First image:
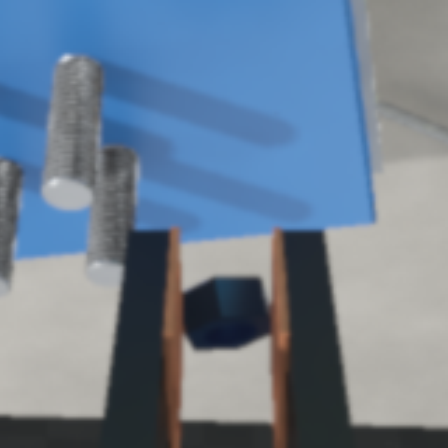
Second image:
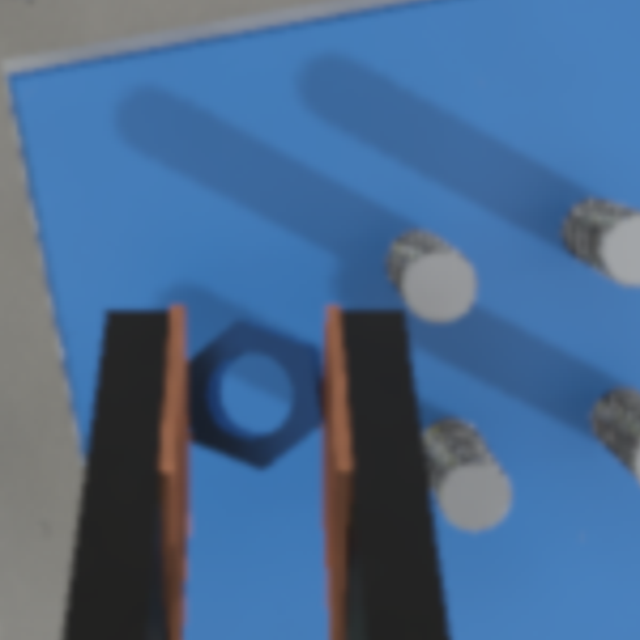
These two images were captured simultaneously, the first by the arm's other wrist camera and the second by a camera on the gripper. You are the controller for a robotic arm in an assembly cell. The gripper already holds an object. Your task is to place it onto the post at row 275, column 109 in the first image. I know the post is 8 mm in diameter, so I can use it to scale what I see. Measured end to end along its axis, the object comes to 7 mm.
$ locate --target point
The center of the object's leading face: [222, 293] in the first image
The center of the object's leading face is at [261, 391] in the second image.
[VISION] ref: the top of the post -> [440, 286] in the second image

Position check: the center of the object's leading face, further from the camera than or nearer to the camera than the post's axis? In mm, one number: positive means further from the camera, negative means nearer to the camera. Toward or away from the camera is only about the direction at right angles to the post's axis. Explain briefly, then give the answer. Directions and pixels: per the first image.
Leading end at [222, 293], post at [109, 275]
Gap along the axis ≈ 9.0 mm
Pushed straight on, it lands at [222, 243]
Its miss has a component of 35.7 px nearer to the camera
Scale that way ≈ 3.32 px/mm
Offset = 35.7 / 3.32 = 10.8 mm
Final answer: -10.8
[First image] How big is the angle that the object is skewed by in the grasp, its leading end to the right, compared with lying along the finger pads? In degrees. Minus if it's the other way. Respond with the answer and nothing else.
-9
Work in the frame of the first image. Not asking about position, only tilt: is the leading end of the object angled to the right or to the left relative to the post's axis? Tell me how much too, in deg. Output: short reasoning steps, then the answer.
Leading end at [222, 293]
10 mm back along its center line: [234, 353]
If it were straight, that would be at [223, 351]
The difference has a component of 11.6 px to the right
At about 6.73 px/mm, that's 11.6 / 6.73 = 1.7 mm
Its back end leans asin(1.7 / 10) = 10° that way, so its leading end points to the left
Final answer: Left, 10 degrees
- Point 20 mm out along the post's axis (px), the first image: [102, 386]
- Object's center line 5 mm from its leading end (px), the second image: [252, 394]
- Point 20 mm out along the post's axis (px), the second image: [462, 310]
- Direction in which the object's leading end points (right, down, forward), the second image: [0.16, -0.02, 0.99]
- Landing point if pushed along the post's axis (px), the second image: [261, 377]
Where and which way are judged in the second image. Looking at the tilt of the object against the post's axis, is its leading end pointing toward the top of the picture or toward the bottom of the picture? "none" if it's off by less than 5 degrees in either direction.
Down
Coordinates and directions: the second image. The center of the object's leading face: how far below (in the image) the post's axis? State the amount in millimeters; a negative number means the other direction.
9.6
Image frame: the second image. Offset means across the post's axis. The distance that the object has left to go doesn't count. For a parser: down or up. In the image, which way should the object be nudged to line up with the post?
up
